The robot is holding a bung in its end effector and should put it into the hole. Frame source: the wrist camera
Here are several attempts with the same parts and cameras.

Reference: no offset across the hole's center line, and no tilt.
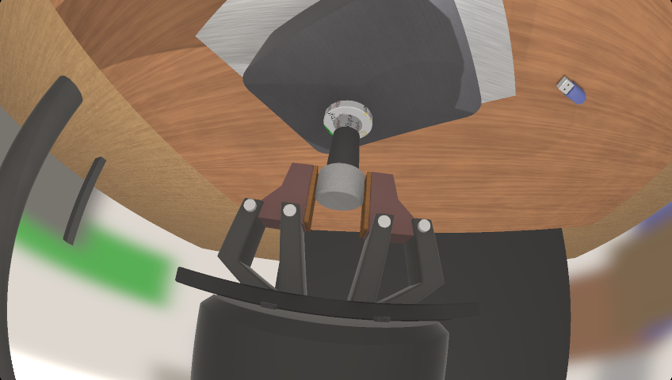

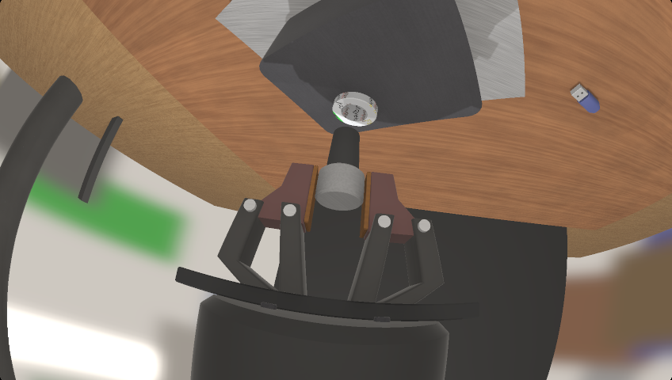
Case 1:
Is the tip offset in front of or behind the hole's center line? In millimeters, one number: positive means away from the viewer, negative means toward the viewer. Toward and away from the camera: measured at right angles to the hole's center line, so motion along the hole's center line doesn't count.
-6.0

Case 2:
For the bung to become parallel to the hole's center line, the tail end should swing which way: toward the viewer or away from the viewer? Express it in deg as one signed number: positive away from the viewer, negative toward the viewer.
9.0

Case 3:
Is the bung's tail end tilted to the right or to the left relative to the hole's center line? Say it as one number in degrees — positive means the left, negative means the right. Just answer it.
-5.0
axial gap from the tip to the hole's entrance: 18.8 mm

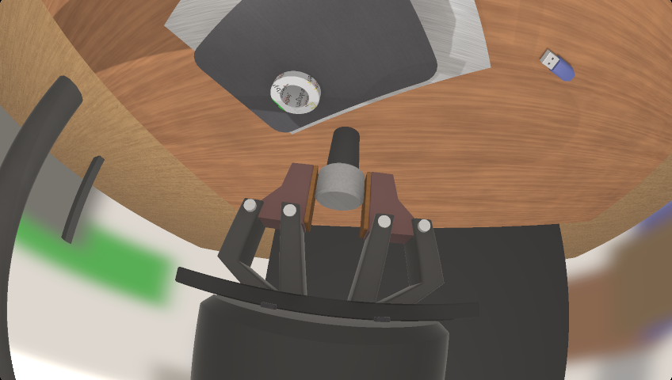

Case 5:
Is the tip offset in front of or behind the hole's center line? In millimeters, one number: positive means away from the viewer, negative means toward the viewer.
7.2

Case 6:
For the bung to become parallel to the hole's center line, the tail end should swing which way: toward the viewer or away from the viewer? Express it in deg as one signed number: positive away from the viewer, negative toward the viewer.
0.0

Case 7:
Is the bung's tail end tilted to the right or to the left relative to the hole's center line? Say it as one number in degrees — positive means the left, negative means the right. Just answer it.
0.0
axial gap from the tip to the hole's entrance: 11.5 mm
